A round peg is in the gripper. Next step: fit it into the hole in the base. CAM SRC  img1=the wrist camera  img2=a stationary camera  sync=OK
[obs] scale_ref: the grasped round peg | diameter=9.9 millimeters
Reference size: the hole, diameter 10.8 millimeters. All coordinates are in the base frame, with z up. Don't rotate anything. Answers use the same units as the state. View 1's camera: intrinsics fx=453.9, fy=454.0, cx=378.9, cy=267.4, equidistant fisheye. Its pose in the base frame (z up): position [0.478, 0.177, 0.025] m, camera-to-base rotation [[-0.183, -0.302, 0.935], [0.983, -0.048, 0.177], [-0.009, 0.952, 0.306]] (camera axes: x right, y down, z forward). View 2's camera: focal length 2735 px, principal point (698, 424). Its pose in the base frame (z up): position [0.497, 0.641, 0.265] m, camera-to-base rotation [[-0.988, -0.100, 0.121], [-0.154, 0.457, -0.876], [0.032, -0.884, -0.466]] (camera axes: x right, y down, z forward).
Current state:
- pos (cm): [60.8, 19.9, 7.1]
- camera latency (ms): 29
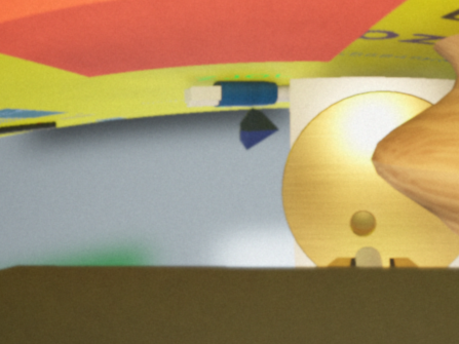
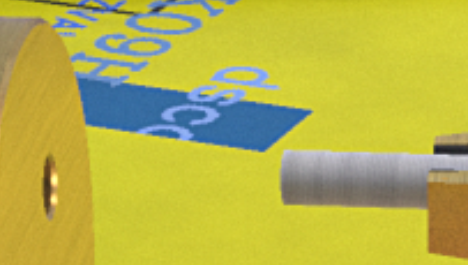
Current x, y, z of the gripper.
[60.8, 19.9, 7.1]
